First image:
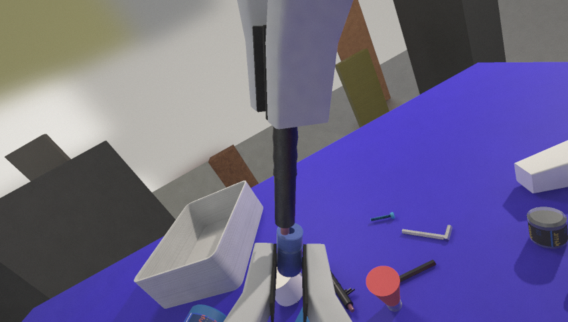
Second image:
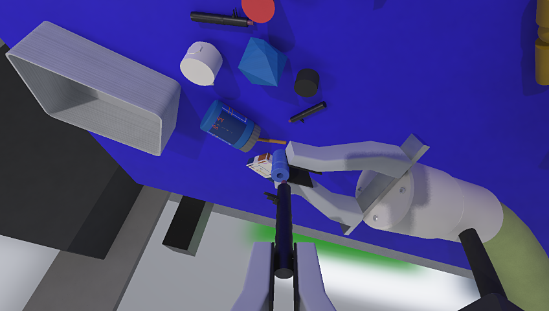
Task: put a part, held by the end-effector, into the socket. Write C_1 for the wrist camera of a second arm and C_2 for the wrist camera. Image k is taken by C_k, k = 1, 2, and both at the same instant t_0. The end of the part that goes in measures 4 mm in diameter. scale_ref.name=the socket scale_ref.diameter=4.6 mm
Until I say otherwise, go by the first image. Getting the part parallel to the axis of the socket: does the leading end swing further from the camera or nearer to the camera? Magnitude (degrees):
0°
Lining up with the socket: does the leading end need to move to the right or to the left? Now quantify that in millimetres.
2 mm right
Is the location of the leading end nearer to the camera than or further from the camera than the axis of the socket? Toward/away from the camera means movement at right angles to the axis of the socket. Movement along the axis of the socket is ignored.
nearer
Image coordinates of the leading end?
[284, 232]
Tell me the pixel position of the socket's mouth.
[289, 230]
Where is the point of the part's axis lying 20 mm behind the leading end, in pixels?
[285, 195]
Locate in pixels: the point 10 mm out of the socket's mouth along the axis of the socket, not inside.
[290, 213]
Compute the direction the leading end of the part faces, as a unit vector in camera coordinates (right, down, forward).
[-0.01, 0.89, 0.45]
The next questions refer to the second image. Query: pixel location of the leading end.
[284, 182]
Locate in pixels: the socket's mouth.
[280, 175]
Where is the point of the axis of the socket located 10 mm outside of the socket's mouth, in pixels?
[279, 185]
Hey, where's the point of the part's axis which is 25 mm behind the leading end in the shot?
[284, 209]
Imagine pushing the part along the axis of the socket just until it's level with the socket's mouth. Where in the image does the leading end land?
[284, 180]
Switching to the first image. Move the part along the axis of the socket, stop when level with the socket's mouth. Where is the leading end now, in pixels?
[284, 236]
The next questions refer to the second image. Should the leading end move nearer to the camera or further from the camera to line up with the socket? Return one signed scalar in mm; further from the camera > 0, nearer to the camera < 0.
-4
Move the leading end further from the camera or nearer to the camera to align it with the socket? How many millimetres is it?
4 mm nearer
